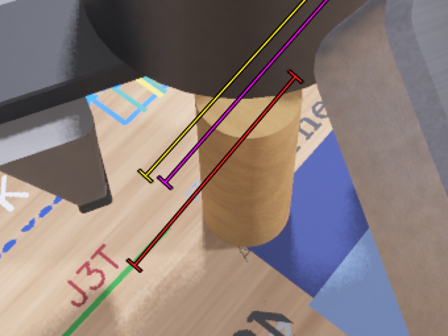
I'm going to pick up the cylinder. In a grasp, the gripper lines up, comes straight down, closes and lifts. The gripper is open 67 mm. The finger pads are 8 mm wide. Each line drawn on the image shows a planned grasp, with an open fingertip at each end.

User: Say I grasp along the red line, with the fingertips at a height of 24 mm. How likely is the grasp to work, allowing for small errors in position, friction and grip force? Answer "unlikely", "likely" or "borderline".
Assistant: likely
